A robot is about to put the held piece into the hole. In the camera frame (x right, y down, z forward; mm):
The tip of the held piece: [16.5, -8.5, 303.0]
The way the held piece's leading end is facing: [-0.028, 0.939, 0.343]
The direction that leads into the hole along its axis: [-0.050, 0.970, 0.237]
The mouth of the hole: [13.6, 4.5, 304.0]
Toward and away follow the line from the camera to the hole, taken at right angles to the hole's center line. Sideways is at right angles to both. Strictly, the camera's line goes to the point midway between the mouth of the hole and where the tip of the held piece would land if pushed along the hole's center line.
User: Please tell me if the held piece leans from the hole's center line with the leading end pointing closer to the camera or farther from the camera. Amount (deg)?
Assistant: 6 degrees farther

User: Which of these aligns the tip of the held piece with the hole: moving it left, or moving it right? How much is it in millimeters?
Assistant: 2.1 mm left

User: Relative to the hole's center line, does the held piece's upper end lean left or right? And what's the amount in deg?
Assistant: 1 degree left

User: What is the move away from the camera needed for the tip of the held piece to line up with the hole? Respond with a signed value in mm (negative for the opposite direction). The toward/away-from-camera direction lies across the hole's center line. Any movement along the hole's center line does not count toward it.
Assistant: -2.2
